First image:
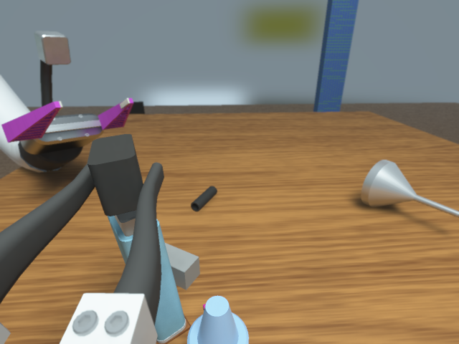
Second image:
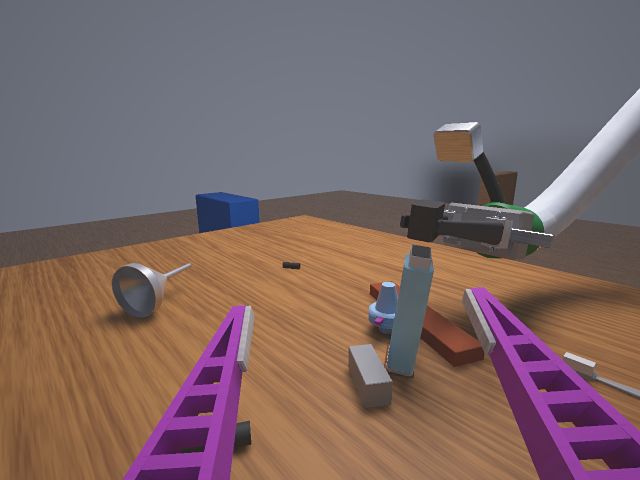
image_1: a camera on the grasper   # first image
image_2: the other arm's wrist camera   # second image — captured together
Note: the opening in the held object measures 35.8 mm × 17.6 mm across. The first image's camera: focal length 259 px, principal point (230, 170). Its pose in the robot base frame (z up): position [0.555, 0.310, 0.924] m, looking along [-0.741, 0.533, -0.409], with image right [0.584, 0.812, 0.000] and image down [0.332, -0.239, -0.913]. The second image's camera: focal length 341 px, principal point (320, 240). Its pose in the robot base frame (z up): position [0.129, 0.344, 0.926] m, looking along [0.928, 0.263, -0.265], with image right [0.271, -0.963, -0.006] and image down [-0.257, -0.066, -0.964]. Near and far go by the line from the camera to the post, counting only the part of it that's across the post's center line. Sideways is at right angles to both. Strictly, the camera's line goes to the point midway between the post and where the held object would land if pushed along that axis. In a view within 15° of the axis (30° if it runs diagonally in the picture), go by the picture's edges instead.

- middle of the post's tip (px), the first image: (127, 204)
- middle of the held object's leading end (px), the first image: (125, 193)
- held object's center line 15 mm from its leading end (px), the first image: (118, 169)
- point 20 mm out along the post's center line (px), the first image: (117, 174)
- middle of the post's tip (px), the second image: (421, 251)
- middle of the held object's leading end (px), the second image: (423, 235)
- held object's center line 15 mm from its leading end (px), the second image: (426, 218)
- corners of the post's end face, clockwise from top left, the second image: (411, 244), (430, 247), (432, 259), (410, 256)
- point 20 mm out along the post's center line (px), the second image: (425, 228)
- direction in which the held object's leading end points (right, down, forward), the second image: [-0.07, 0.96, 0.28]
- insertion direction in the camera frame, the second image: [-0.09, 0.95, 0.29]
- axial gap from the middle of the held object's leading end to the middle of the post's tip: 11.5 mm
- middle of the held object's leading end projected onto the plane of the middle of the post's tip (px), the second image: (421, 248)
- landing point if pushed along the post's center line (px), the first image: (130, 210)

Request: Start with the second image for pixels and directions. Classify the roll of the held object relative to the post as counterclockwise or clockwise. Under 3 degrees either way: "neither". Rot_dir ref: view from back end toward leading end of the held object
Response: clockwise

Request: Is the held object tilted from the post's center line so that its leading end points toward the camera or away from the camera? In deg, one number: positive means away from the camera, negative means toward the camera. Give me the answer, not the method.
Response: 0

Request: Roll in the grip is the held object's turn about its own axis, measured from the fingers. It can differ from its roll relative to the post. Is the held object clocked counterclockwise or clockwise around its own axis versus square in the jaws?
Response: counterclockwise

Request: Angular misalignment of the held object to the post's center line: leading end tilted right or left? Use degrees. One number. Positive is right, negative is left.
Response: 2

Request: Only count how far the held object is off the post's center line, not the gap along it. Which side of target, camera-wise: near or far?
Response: Far.

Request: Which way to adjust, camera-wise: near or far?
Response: Near.

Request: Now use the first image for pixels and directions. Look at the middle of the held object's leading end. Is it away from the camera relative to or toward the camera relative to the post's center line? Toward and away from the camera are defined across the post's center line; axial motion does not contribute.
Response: toward
